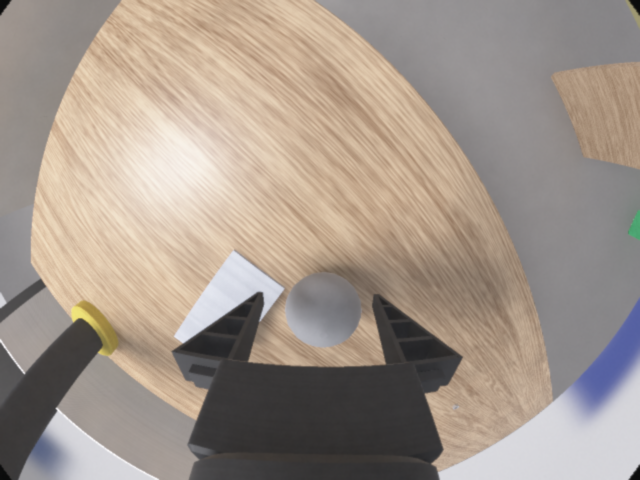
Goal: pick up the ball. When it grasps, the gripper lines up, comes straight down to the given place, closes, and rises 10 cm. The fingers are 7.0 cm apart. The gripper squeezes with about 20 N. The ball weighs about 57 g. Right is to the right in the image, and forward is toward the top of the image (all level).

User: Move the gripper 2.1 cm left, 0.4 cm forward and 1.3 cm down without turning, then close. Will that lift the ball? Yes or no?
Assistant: No

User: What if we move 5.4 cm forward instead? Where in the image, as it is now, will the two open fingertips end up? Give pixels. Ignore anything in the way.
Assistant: (255, 216) and (380, 219)

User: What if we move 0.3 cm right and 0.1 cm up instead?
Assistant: (267, 298) and (376, 300)

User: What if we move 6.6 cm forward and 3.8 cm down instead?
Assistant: (268, 185) and (369, 186)
